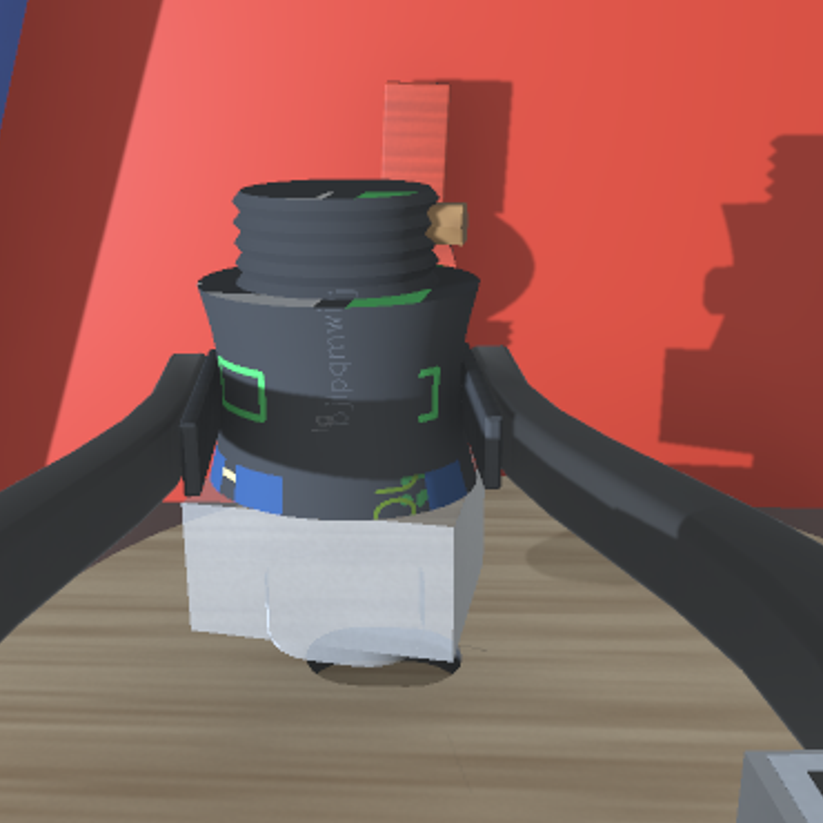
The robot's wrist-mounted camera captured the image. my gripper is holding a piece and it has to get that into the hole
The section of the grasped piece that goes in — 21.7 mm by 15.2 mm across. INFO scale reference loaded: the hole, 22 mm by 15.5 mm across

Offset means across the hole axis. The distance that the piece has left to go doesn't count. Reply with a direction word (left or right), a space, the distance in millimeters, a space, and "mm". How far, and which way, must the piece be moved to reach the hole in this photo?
right 5 mm
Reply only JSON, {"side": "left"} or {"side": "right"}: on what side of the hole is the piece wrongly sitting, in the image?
{"side": "left"}
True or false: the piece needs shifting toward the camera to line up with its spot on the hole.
False
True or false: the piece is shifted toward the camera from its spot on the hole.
True
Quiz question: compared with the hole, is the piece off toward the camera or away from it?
Toward it
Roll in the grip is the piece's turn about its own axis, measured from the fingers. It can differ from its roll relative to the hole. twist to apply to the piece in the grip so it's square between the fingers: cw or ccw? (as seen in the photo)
ccw
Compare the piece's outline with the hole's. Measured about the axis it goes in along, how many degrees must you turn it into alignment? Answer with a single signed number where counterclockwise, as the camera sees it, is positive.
+10 degrees
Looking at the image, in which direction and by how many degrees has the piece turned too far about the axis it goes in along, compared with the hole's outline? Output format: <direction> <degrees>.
clockwise 10
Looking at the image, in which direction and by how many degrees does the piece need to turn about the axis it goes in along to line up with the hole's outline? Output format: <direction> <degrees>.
counterclockwise 10
